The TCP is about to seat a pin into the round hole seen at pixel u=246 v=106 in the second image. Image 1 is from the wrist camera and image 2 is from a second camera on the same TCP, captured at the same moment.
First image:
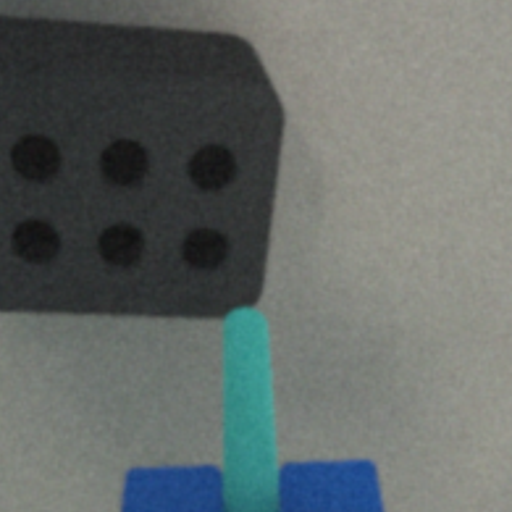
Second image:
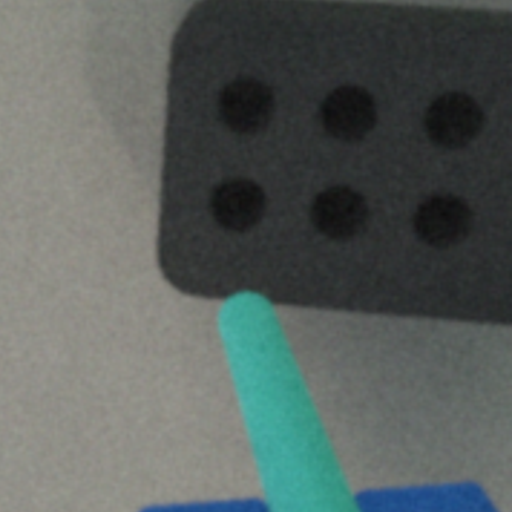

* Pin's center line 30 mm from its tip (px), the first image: (250, 465)
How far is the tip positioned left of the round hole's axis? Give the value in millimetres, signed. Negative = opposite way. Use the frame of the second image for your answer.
-0.6
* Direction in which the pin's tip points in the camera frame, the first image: [-0.02, -0.60, 0.80]
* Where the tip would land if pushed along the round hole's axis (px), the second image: (248, 199)
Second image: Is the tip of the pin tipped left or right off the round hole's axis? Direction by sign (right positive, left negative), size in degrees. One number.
-6
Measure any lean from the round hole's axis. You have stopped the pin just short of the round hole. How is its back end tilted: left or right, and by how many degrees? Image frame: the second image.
Right, 6°
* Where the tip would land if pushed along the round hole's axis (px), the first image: (203, 175)
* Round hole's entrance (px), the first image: (204, 250)
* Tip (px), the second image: (246, 319)
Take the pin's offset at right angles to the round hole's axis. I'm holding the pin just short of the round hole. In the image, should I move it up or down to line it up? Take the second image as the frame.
up
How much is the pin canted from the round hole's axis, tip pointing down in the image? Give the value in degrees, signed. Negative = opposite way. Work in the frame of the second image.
1
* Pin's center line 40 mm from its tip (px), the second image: (310, 503)
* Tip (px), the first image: (245, 327)
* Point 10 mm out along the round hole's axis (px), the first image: (211, 276)
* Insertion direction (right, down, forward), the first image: [-0.13, -0.59, 0.80]
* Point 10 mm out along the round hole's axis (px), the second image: (245, 118)
